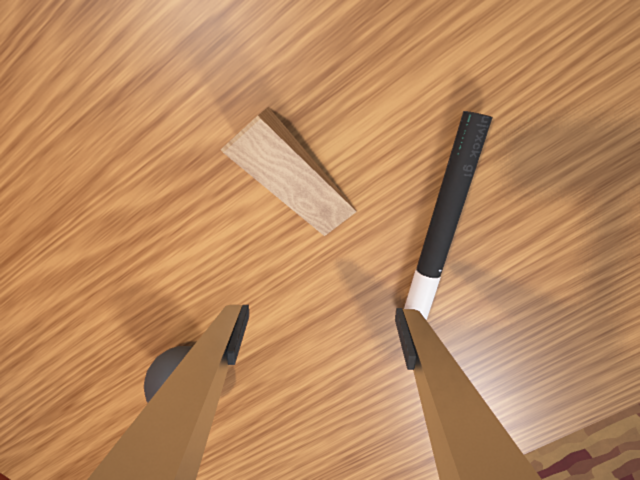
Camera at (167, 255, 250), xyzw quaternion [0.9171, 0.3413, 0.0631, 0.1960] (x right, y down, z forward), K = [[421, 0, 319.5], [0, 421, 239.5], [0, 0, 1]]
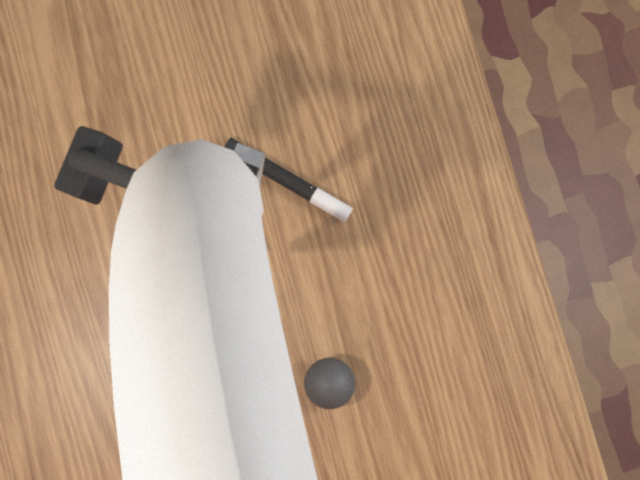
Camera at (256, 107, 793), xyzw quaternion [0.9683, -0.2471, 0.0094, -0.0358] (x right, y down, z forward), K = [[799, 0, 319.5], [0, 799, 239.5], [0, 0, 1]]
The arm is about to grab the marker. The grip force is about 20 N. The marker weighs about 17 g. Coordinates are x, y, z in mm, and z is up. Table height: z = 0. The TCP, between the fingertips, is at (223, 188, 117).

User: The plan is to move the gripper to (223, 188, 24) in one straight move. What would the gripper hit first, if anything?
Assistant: Nothing
